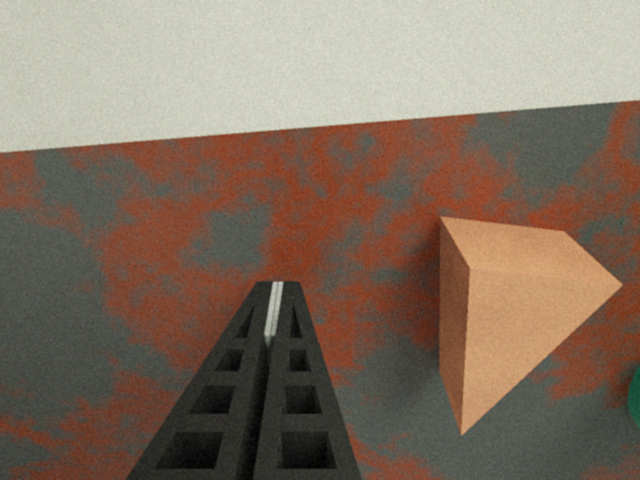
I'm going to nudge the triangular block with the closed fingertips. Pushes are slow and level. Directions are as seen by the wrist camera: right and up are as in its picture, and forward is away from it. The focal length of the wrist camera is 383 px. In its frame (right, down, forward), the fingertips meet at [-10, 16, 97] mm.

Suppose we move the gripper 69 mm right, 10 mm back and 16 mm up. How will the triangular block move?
It slides, and turns clockwise by about 65° (seen from above).
